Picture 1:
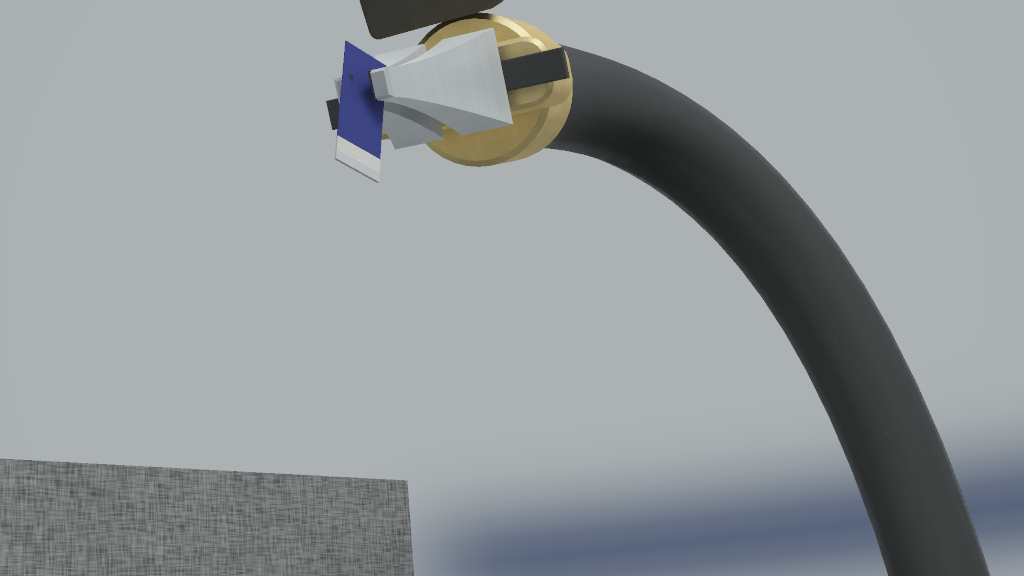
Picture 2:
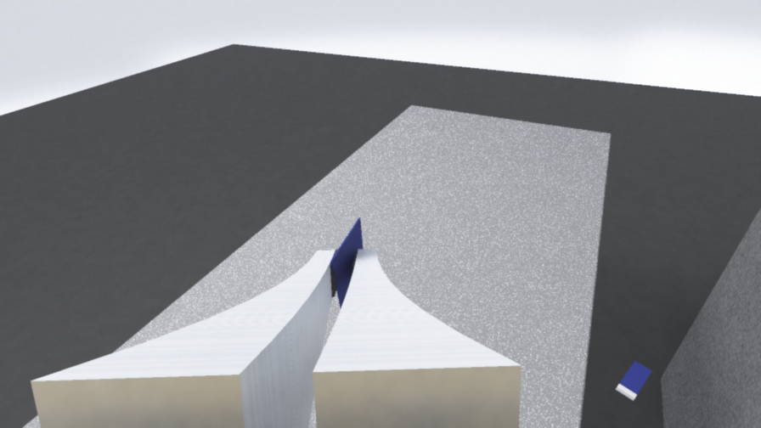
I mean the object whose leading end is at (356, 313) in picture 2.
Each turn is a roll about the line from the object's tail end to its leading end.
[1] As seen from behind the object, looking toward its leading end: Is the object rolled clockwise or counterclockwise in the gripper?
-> Clockwise

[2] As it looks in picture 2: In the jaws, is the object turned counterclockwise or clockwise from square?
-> Clockwise

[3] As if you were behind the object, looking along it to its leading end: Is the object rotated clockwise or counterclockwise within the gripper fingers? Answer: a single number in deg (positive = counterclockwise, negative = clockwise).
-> -28
